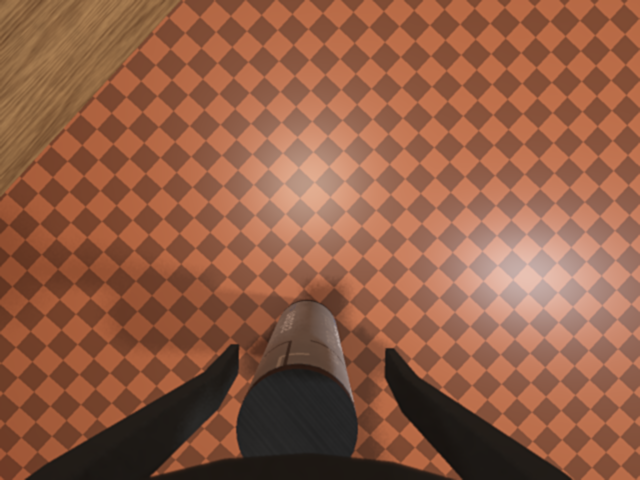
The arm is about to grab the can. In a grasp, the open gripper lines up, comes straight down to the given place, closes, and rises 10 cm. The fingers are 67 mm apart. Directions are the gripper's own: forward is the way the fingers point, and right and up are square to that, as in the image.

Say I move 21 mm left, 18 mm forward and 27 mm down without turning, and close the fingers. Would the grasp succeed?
No
